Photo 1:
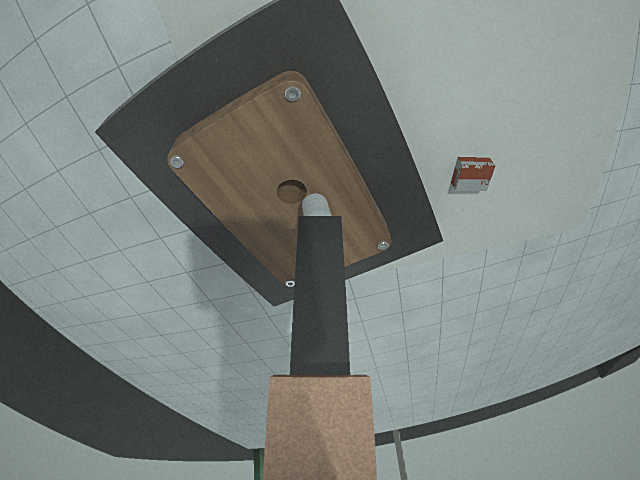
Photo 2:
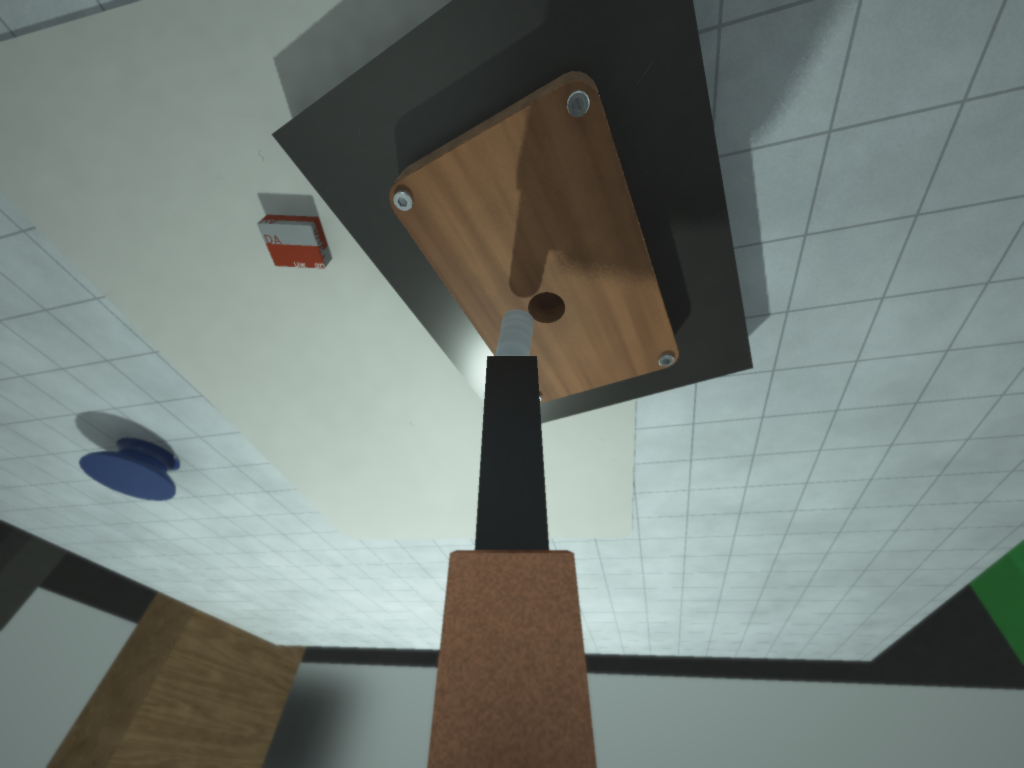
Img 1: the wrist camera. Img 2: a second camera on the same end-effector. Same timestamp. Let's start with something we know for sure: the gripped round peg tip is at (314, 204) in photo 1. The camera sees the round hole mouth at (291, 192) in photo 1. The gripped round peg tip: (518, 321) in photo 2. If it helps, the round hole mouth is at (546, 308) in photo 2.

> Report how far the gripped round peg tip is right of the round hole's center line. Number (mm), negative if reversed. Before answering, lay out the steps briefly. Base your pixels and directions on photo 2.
Tip at (518, 321), round hole at (546, 308)
Gap along the axis ≈ 9.5 mm
Pushed straight in, it lands at (520, 305)
Its miss has a component of 26.5 px left
Scale that way ≈ 2.71 px/mm
Offset = 26.5 / 2.71 = 9.8 mm
Final answer: -9.8
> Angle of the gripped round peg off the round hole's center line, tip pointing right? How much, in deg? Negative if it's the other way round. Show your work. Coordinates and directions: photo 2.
Tip at (518, 321)
10 mm back along its center line: (514, 342)
If it were straight, that would be at (516, 338)
The difference has a component of 1.5 px left
At about 2.95 px/mm, that's 1.5 / 2.95 = 0.5 mm
Its back end leans asin(0.5 / 10) = 3° that way, so its tip points right
Final answer: 3
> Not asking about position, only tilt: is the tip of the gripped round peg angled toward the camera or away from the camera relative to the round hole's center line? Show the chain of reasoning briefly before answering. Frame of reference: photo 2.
If it were straight, the gripped round peg would be seen about 37° from end-on
It's seen about 46° from end-on
Its back end leans 46 - 37 = 9° away from the camera, so its tip points toward the camera
Final answer: toward
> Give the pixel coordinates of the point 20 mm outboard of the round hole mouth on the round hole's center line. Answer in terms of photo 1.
(292, 221)
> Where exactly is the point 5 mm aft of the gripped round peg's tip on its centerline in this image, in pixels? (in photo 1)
(316, 210)
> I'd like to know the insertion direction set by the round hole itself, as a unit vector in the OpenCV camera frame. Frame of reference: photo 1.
[-0.08, -0.70, 0.71]
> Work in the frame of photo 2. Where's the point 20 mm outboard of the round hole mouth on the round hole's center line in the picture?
(545, 342)
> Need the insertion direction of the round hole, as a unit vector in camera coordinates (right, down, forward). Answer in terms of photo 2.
[0.08, -0.70, 0.71]
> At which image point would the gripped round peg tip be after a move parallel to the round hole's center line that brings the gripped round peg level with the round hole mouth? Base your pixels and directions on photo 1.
(313, 191)
